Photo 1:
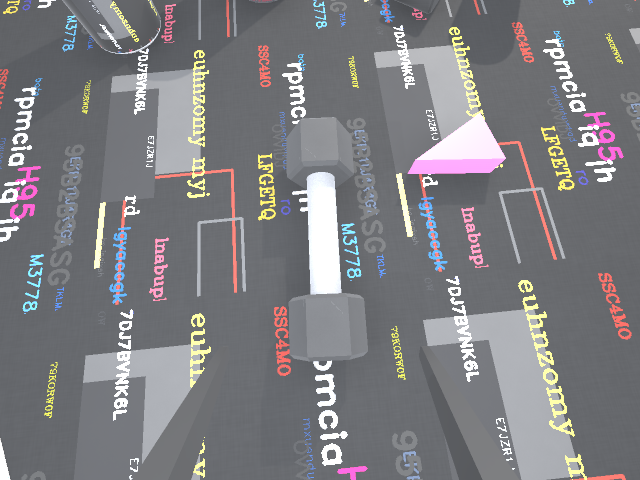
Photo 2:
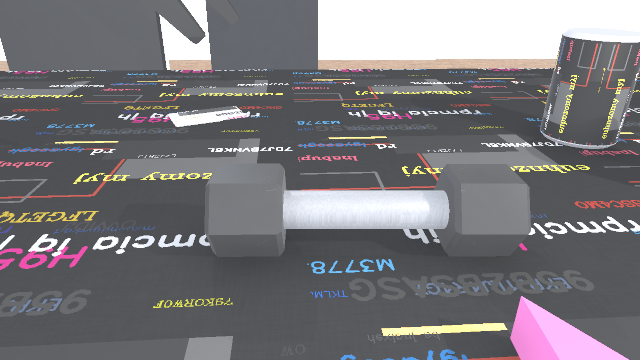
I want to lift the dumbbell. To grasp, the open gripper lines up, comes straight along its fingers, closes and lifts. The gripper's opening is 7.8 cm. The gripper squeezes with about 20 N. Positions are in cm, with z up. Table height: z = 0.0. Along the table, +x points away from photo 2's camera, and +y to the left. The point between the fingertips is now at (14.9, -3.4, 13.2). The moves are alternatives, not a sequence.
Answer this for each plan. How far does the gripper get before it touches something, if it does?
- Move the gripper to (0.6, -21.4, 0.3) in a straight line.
About 21.6 cm
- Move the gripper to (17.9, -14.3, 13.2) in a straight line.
All the way
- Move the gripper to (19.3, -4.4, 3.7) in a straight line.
About 9.0 cm
